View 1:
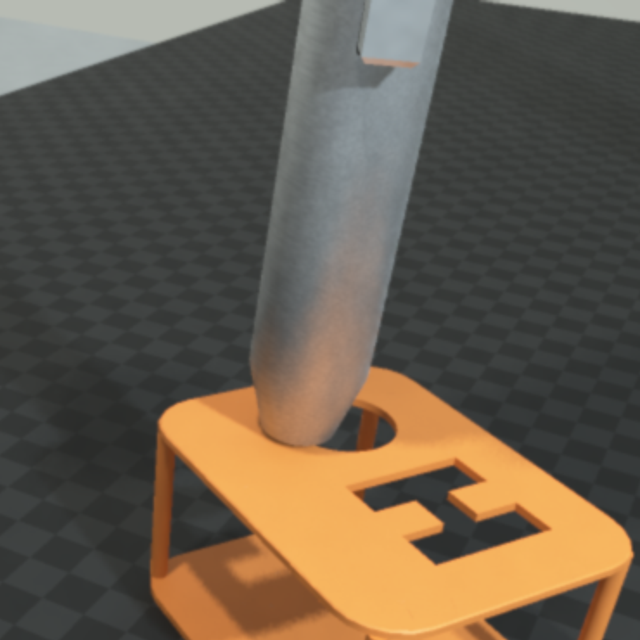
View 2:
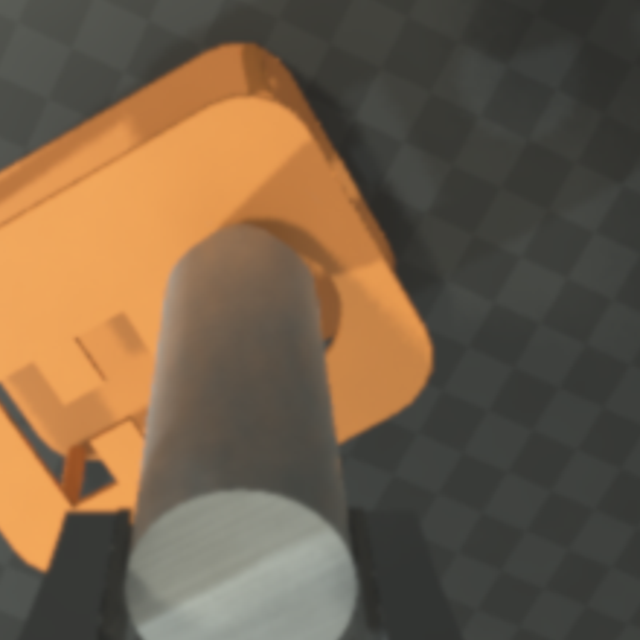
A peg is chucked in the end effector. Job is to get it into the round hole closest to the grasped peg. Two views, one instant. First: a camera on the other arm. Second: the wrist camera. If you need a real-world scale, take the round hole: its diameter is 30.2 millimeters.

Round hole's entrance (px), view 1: (340, 422)
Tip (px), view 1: (297, 425)
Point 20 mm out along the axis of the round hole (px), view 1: (351, 354)
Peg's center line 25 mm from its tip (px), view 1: (313, 339)
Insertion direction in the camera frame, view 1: [-0.05, 0.82, 0.57]
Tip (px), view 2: (240, 266)
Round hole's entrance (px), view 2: (271, 316)
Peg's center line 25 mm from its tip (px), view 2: (240, 318)
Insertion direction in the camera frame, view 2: [-0.04, -0.32, 0.95]
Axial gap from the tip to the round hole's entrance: 2.0 mm
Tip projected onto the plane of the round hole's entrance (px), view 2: (240, 263)
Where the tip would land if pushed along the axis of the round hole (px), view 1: (296, 432)
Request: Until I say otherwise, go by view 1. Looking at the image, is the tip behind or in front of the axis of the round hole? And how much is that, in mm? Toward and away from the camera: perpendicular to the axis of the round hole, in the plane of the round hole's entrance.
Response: 8.3 mm in front
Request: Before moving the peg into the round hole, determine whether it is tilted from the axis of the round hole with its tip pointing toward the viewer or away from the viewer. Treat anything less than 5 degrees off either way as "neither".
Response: neither
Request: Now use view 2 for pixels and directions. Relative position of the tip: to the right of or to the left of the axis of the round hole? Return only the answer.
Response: Left
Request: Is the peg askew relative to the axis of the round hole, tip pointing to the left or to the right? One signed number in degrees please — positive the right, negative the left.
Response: 2
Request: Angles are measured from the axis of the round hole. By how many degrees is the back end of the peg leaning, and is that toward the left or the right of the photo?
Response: 2°, toward the left.
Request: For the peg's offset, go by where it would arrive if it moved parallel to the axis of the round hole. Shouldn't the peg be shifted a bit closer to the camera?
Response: No
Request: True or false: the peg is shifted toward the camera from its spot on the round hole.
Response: True
